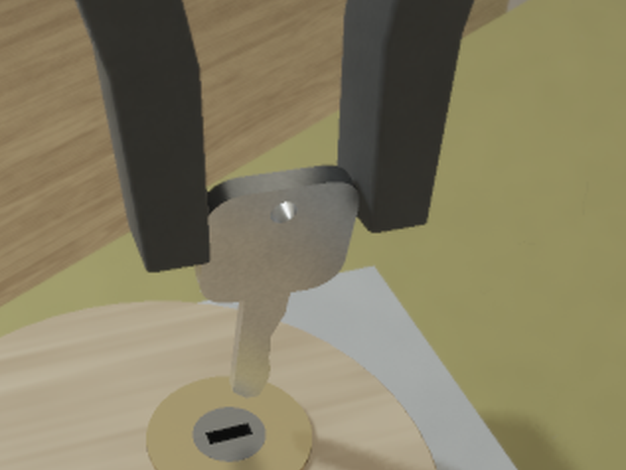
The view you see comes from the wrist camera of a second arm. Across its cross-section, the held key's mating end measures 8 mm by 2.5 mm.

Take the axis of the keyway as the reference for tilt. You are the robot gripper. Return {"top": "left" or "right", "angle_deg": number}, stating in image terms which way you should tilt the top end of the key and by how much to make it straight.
{"top": "left", "angle_deg": 4}
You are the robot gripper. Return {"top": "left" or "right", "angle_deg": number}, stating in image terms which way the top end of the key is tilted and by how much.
{"top": "right", "angle_deg": 4}
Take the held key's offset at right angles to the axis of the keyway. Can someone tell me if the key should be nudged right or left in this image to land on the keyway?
It should be nudged left.
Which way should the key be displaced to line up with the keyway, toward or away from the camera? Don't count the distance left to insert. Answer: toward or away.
toward
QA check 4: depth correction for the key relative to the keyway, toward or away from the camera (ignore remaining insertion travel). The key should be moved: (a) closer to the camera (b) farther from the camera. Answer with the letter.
a
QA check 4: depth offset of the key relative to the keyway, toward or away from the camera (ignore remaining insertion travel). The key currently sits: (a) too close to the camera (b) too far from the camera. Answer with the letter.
b
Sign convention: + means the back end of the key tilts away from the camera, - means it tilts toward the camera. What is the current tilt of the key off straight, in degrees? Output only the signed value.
-11
